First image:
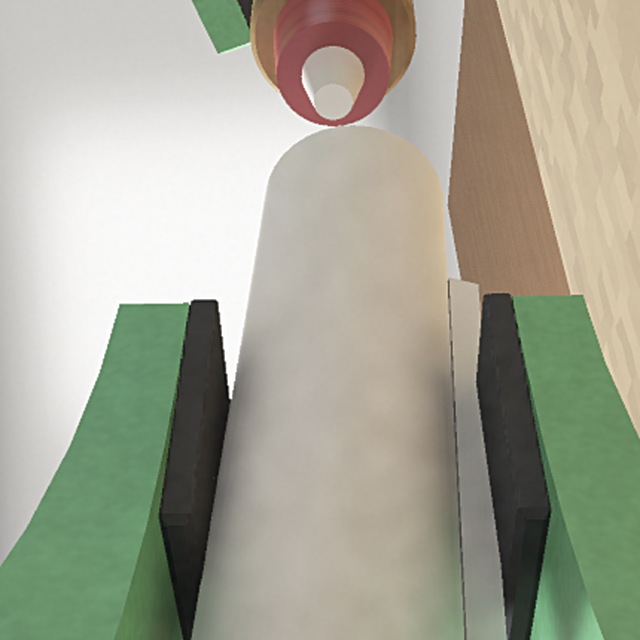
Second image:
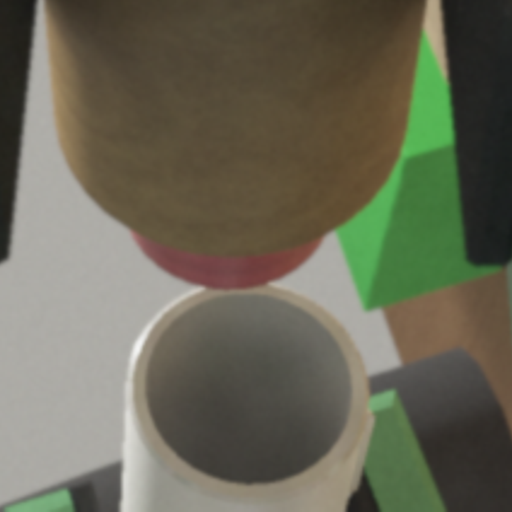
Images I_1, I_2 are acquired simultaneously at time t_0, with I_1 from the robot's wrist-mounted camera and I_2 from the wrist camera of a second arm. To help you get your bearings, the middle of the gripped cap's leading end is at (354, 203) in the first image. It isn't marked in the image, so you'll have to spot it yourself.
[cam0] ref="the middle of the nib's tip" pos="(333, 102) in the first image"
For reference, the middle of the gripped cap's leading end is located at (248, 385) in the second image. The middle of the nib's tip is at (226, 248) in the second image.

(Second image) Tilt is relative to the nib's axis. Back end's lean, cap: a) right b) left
b
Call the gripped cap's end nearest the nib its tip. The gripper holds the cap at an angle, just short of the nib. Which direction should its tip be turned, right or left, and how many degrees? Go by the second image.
Left, 2 degrees
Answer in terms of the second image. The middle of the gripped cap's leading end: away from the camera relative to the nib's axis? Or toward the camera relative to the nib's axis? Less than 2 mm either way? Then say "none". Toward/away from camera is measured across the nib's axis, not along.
none
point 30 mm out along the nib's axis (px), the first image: (333, 282)
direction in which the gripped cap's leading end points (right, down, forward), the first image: [0.04, -0.68, 0.73]
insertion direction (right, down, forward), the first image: [-0.01, -0.69, 0.73]
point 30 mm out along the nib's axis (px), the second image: (219, 472)
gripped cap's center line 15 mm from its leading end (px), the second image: (234, 486)
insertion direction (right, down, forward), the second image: [0.02, -0.68, -0.73]
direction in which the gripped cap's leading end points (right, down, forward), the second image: [0.06, -0.69, -0.72]
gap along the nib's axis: 1.83 cm
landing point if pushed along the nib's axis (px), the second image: (257, 237)
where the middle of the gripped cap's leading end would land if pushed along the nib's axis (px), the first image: (351, 102)
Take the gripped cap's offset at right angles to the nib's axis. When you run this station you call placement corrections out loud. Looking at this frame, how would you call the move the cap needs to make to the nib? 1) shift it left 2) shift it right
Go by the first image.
1
